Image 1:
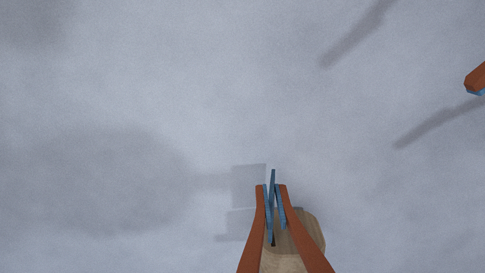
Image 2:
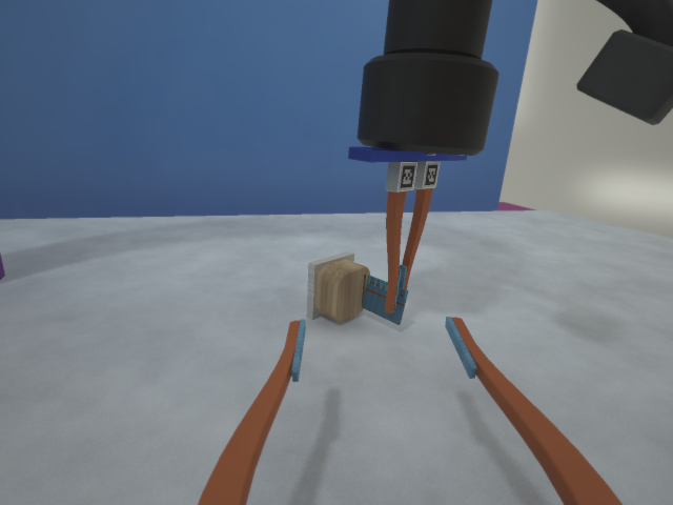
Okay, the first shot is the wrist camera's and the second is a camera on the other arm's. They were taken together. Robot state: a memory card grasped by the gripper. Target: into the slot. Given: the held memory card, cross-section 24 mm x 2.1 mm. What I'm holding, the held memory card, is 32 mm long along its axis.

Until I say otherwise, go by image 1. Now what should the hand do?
Roll the memory card 9° counterclockwise, as seen from its tail end. Then slide it straight in.
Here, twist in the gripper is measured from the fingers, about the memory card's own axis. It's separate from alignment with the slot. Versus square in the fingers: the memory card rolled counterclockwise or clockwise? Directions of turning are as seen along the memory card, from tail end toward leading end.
Clockwise
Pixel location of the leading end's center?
(271, 227)
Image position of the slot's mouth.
(271, 229)
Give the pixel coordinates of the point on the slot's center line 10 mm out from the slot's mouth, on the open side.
(271, 216)
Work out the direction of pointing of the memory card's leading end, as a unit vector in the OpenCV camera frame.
[0.03, 0.92, 0.39]
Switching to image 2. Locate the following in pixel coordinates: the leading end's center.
(365, 291)
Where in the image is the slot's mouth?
(363, 290)
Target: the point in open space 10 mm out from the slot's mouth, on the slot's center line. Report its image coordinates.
(374, 294)
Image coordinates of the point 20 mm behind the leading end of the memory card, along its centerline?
(388, 301)
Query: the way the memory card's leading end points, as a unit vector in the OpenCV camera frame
[-0.73, -0.28, 0.63]
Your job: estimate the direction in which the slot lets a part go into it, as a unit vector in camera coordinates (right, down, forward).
[-0.73, -0.25, 0.63]
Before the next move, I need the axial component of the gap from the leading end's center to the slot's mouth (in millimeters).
1.7
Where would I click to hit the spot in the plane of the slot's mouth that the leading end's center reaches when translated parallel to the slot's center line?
(363, 290)
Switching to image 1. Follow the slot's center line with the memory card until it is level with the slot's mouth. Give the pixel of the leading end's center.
(271, 229)
